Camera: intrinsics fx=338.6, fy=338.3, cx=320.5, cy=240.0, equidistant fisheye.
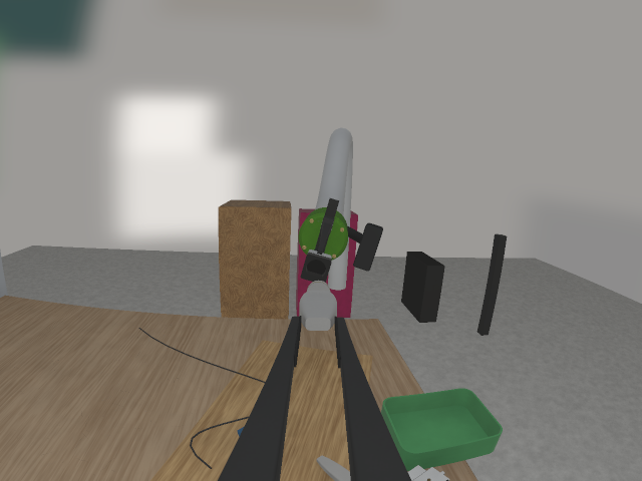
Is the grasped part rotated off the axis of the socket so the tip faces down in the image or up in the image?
Down

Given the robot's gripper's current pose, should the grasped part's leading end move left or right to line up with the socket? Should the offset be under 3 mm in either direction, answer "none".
Left

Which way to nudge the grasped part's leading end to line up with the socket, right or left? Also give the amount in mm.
Left, 4.3 mm

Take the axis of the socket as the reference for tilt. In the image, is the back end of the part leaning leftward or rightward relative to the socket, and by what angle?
Rightward, 2°

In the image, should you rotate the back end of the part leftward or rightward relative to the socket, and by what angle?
Leftward, 2°

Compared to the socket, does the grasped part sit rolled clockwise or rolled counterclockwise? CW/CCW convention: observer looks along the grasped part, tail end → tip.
Counterclockwise

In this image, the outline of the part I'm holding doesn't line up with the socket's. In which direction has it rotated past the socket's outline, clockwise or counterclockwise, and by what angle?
Counterclockwise, 15°.

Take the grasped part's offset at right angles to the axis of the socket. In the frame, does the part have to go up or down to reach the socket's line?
It has to go up in the frame.
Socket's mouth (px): (316, 269)
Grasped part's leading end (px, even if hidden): (318, 291)
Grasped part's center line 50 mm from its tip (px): (318, 306)
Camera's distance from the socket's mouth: 28.0 cm
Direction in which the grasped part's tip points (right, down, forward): [0.00, 0.01, 1.00]

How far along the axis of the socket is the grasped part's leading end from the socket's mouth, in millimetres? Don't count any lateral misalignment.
Can't tell exactly from nearly end-on: roughly 44 to 73 mm. A side view would help.
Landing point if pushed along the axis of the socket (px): (321, 271)
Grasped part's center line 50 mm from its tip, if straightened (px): (315, 316)
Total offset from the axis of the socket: 4.6 mm
